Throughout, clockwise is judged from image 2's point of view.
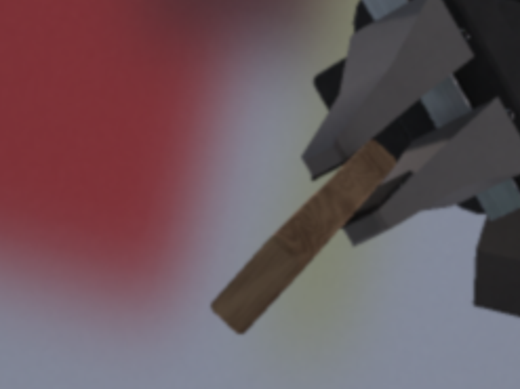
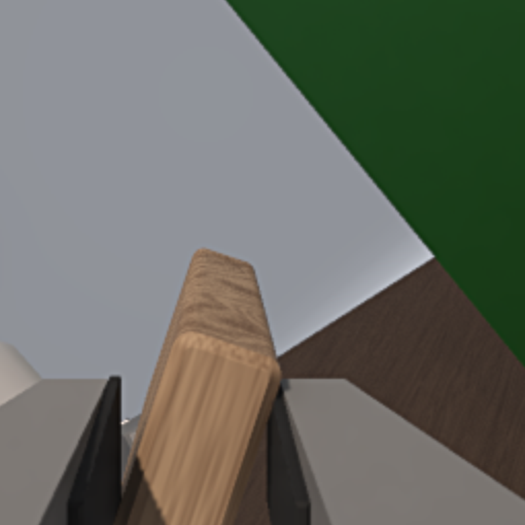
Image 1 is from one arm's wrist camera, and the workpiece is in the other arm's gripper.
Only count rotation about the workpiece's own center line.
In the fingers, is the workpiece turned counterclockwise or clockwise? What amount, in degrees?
Clockwise, 18.5°
